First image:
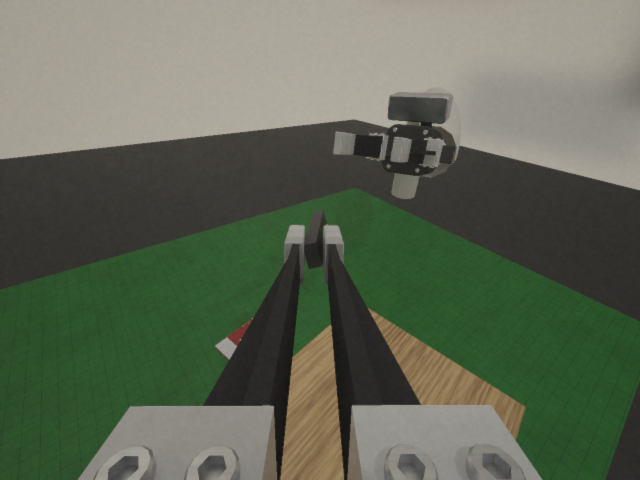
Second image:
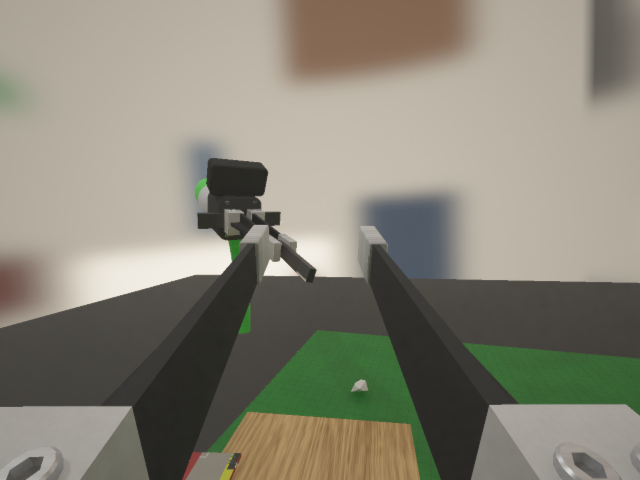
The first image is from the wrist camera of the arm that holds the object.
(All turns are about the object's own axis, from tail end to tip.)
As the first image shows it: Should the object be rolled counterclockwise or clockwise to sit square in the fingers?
clockwise
